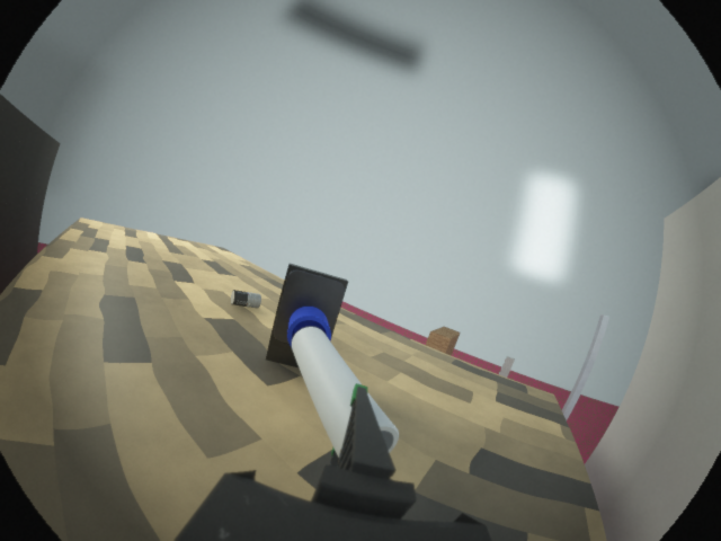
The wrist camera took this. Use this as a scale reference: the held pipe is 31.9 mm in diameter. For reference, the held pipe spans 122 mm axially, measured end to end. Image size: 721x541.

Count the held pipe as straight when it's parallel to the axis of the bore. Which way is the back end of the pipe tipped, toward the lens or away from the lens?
Away from the lens
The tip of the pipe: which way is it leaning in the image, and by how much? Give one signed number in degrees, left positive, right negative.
11°
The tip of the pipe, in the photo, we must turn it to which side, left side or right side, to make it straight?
right
